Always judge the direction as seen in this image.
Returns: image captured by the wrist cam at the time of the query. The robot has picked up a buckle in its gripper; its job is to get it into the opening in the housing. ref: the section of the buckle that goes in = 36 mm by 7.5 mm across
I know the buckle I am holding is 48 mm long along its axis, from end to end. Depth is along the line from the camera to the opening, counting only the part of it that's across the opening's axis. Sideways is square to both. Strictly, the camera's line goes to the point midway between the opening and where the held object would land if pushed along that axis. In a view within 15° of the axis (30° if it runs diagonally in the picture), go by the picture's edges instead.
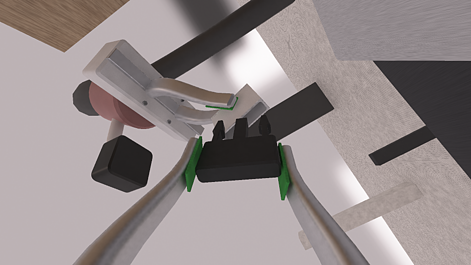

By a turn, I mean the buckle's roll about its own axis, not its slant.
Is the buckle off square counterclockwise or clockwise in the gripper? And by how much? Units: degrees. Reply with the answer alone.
Counterclockwise, 13°

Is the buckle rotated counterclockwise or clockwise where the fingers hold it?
Counterclockwise
